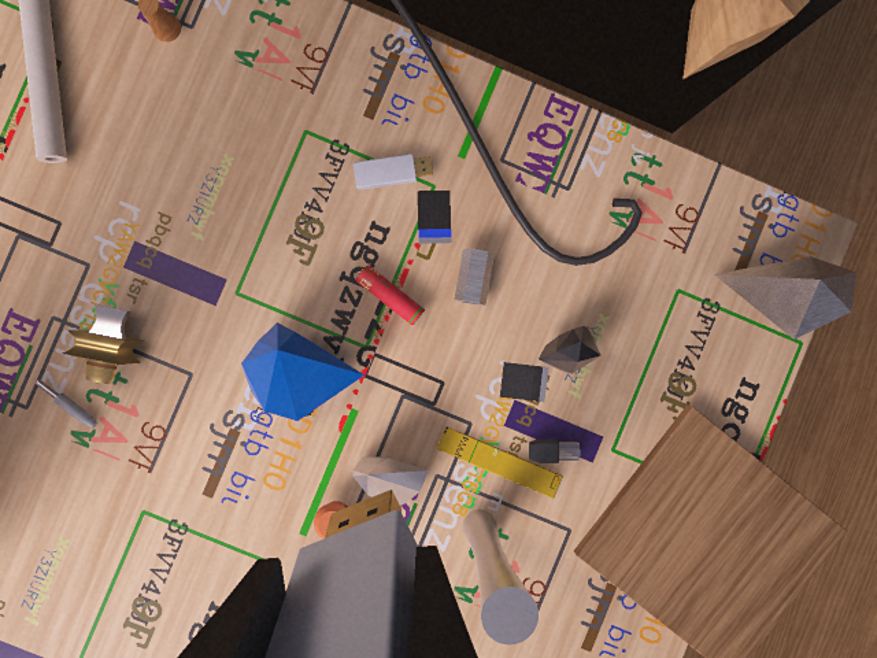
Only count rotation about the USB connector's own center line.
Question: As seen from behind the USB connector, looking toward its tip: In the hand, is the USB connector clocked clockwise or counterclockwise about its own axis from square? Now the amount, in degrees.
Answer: Counterclockwise, 18.6°
